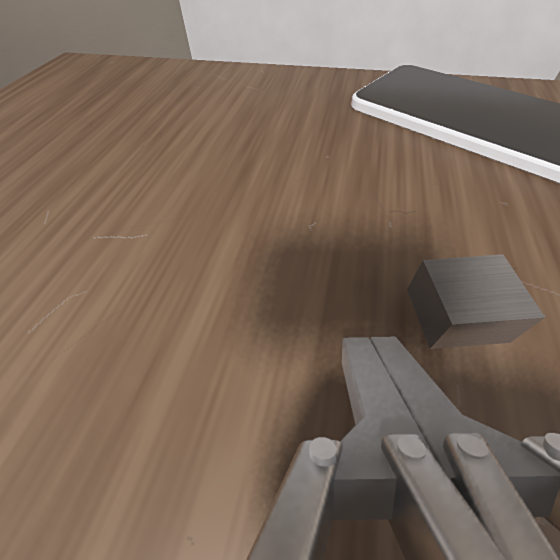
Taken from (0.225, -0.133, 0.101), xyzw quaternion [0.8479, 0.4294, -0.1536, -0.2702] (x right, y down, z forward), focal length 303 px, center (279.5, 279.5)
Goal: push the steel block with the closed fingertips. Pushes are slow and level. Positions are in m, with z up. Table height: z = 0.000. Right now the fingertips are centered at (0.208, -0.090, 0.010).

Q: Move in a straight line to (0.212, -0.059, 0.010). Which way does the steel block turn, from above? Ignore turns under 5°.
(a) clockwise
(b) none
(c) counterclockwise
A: b

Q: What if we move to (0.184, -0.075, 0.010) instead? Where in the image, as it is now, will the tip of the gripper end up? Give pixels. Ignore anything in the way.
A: (349, 277)

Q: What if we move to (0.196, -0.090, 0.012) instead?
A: (342, 319)
